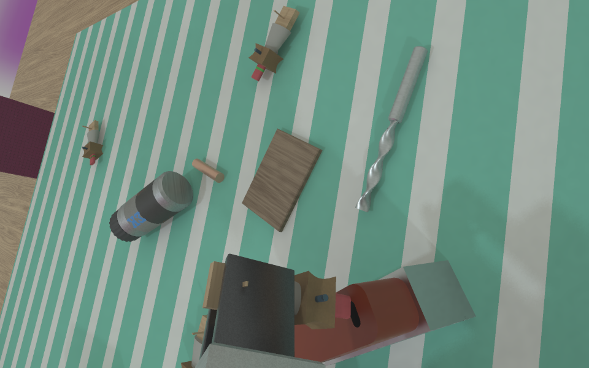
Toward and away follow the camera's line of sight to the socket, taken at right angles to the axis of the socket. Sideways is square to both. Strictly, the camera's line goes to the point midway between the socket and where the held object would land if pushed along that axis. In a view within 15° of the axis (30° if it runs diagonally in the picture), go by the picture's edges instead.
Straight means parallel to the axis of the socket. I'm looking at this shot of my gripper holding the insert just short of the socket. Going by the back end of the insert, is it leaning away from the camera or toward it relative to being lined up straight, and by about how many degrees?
Away from the camera, 5°

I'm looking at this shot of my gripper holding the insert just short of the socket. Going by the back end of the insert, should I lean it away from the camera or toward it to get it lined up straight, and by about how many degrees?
Toward the camera, 5°

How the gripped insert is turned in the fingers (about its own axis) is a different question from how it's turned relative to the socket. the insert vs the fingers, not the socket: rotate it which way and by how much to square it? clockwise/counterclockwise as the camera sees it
counterclockwise, 22°

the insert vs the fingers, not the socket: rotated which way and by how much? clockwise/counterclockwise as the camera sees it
clockwise, 22°

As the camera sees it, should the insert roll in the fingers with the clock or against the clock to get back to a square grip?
against the clock

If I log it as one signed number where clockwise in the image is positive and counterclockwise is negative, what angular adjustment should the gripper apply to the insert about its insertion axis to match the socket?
-13°

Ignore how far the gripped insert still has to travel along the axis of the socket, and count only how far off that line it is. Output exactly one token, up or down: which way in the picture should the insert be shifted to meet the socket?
down

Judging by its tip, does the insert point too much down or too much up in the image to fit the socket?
down

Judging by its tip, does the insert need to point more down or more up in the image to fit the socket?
up
